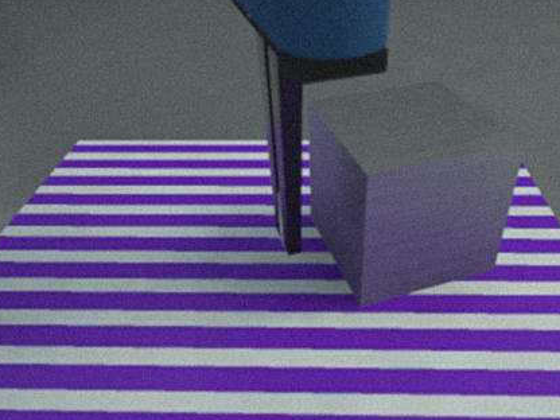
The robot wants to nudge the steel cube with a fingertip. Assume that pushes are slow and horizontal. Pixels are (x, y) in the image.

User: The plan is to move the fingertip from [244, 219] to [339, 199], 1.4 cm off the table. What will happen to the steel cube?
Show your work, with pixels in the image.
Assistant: In the image, it goes mostly right.
The center of mass is at [401, 185]. Projected to the push's height, it's at [398, 217].
The push's line passes above the center of mass.
Pushing right, above the center of mass, turns it clockwise.
Answer: It slides, and turns clockwise by about 5° (seen from above).
